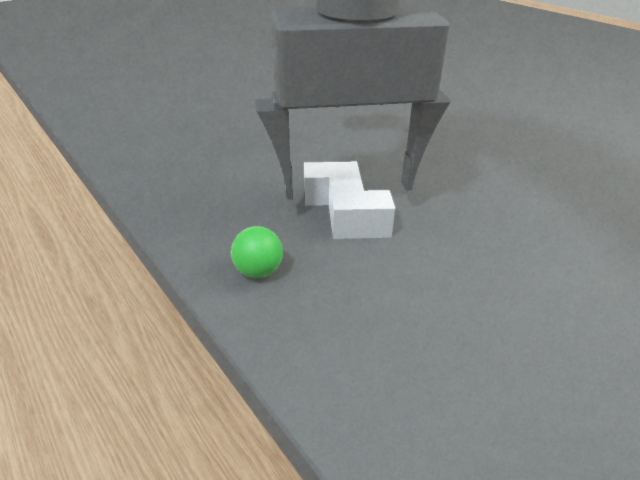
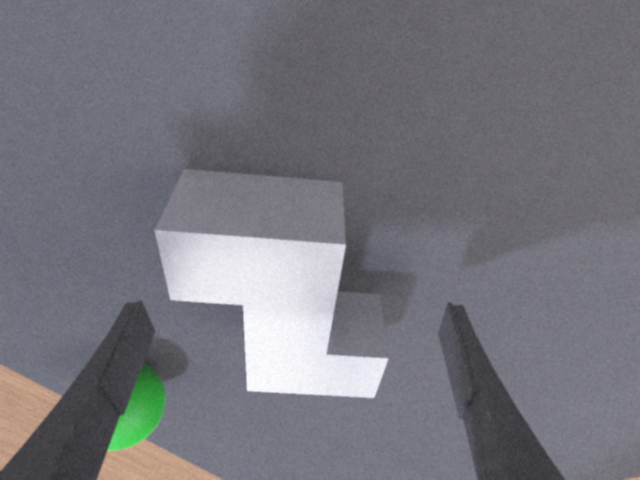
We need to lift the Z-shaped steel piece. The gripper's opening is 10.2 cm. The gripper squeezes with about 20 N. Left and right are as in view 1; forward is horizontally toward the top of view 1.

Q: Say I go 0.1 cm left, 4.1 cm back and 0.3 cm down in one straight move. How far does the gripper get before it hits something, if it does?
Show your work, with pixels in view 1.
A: Path of the gripper's tip: [348, 190] to [349, 219]
Height above the table: 2.3 cm to 2.1 cm
Nothing is in the way.
Answer: All the way
